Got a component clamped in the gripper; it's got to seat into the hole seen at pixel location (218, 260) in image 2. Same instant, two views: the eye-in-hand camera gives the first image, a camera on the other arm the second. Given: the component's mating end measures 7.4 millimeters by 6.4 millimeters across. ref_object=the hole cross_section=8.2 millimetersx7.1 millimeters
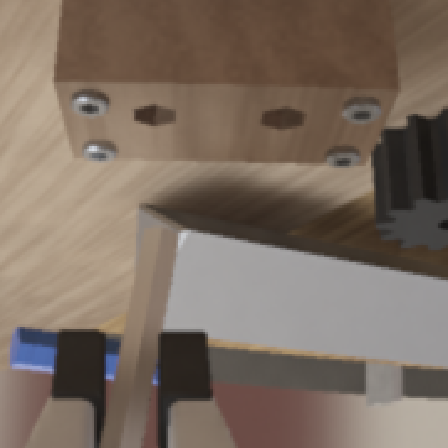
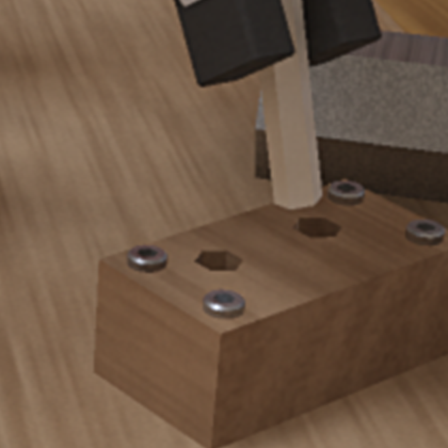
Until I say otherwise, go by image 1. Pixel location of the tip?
[161, 235]

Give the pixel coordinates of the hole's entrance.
[154, 115]

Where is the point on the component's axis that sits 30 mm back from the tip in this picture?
[131, 394]

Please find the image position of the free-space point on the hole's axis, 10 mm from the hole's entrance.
[152, 169]

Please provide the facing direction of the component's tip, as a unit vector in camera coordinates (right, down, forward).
[0.19, -0.84, 0.51]

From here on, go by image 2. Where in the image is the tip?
[298, 199]

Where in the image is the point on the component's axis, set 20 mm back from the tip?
[284, 76]

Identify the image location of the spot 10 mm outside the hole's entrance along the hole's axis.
[223, 204]

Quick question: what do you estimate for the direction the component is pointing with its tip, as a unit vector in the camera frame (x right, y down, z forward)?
[0.16, 0.90, 0.41]

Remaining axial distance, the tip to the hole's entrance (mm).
16.4 mm

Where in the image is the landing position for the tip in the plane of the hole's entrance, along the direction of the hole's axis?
[288, 293]

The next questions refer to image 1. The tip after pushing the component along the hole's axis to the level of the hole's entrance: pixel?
[164, 152]

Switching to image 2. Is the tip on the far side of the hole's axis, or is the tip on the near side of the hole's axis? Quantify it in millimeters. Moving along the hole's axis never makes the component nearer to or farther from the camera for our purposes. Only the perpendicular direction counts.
near side, 9.2 mm

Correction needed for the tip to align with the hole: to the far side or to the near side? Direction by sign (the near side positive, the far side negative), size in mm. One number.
-9.2

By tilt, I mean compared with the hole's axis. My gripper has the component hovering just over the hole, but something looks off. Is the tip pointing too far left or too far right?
Too far right.

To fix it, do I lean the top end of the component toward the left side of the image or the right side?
Right side
